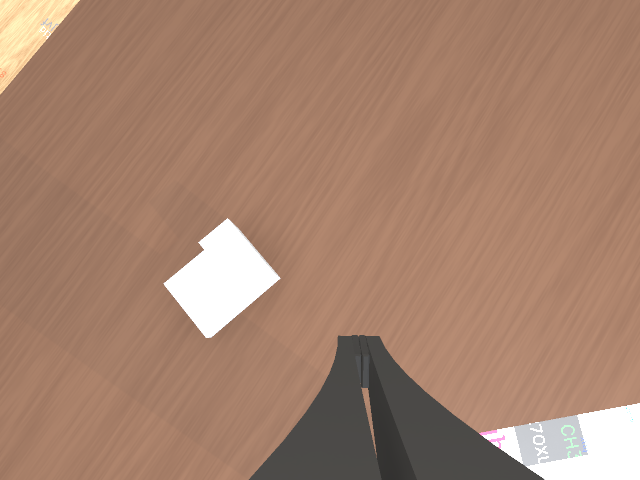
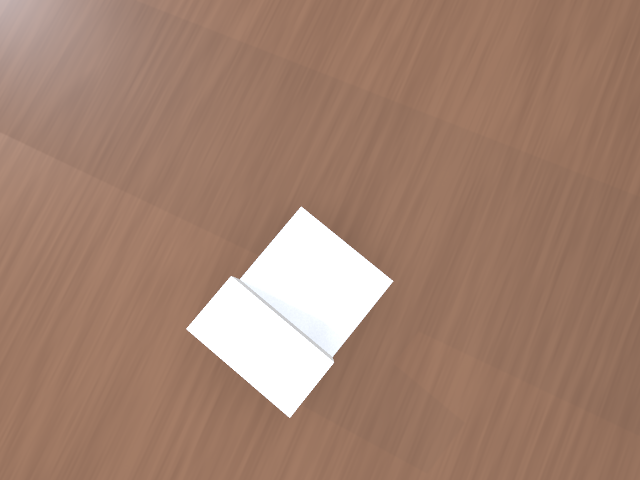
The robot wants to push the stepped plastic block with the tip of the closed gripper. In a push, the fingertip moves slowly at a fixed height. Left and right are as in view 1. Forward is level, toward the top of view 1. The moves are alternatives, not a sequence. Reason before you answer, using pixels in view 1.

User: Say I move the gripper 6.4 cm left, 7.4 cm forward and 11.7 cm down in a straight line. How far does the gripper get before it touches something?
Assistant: Path of the gripper's tip: [358, 349] to [249, 222]
Height above the table: 19.1 cm to 7.4 cm
Nothing is in the way.
Answer: All the way

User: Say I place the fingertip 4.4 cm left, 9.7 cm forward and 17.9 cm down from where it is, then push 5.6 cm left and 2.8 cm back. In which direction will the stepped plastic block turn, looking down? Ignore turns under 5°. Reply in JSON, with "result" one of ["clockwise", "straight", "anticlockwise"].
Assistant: Center of mass: [229, 273]
Path: [289, 210] to [220, 244]
Looking along the push, its line passes 2.5 cm right of the center of mass.
Pushing on the right turns it counterclockwise.
Answer: {"result": "anticlockwise"}

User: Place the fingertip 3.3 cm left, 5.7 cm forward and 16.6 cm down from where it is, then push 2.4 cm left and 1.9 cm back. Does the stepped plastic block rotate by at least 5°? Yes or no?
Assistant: Center of mass: [229, 273]
Path: [300, 257] to [269, 282]
Looking along the push, its line passes 2.7 cm left of the center of mass.
Pushing on the left turns it clockwise.
Answer: Yes

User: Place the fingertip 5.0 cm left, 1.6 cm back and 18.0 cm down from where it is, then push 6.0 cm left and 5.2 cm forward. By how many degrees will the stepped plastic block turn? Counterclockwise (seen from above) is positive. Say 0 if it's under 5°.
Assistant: Center of mass: [229, 273]
Path: [280, 353] to [206, 286]
Looking along the push, its line passes 2.0 cm left of the center of mass.
Pushing on the left turns it clockwise.
Answer: -45

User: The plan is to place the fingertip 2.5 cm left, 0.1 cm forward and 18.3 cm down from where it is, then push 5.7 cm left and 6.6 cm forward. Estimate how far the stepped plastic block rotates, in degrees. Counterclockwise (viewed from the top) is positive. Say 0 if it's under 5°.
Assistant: Center of mass: [229, 273]
Path: [311, 330] to [242, 248]
Looking along the push, its line passes 2.0 cm right of the center of mass.
Pushing on the right turns it counterclockwise.
Answer: 43

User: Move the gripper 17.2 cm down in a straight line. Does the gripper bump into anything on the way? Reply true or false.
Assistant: Path of the gripper's tip: [358, 349] to [344, 332]
Height above the table: 19.1 cm to 1.9 cm
Nothing is in the way.
Answer: false
